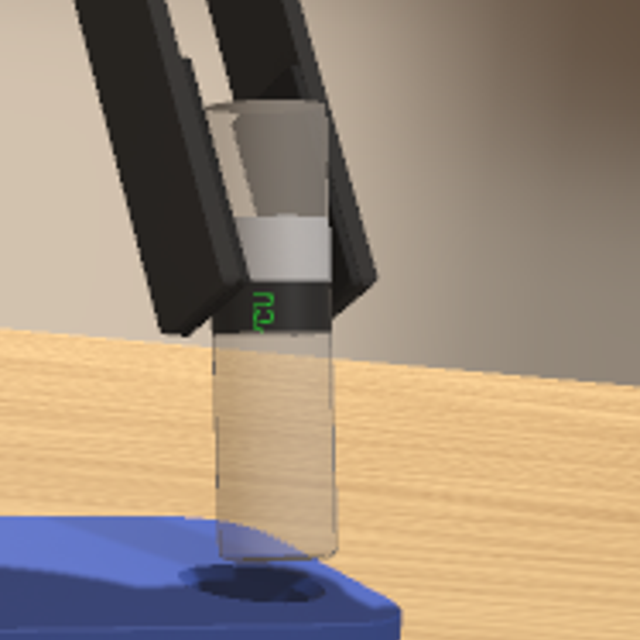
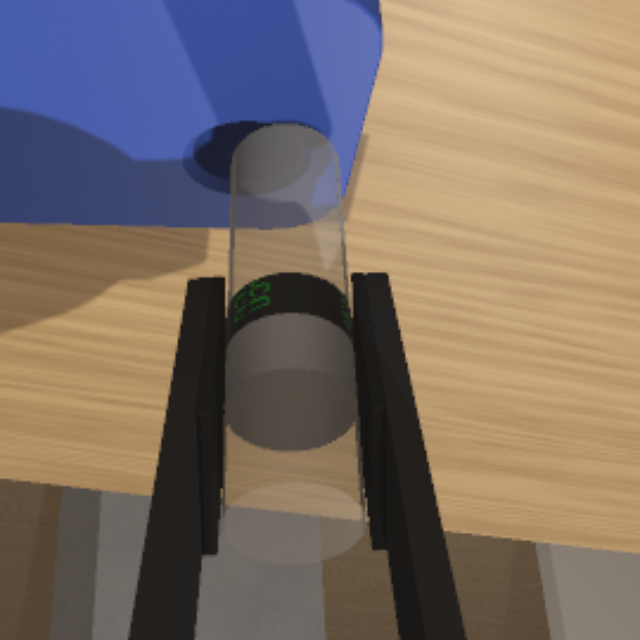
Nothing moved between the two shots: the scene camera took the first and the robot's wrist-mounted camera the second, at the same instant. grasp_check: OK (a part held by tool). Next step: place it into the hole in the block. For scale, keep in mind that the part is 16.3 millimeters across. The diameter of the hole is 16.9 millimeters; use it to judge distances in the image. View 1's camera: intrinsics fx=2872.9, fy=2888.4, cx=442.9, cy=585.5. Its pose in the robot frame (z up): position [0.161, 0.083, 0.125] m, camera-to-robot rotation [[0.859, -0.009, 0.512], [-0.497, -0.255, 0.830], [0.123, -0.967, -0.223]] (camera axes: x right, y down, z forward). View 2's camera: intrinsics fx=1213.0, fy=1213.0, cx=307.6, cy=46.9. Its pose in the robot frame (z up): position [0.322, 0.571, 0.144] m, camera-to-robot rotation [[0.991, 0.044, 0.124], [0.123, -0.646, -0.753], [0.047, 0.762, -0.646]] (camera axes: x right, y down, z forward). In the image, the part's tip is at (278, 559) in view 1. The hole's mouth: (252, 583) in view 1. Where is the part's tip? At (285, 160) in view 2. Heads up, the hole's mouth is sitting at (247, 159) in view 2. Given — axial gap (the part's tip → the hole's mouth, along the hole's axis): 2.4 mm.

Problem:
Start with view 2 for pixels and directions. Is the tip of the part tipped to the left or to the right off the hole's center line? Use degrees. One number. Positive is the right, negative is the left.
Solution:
1
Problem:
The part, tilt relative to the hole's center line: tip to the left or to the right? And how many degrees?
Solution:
1° right
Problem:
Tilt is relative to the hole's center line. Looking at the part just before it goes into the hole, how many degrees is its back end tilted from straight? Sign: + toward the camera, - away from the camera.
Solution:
+13°
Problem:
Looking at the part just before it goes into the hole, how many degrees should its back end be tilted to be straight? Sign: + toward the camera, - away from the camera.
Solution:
-13°
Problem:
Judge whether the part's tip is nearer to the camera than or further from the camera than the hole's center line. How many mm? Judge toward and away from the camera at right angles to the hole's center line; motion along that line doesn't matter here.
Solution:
3.0 mm nearer
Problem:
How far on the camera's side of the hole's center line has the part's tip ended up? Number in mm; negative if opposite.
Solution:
3.0
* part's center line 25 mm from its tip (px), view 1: (273, 374)
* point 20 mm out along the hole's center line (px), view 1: (268, 437)
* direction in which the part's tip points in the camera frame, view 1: [0.03, 1.00, 0.06]
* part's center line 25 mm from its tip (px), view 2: (288, 284)
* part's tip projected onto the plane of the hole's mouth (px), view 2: (284, 147)
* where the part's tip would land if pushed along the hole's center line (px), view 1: (276, 576)
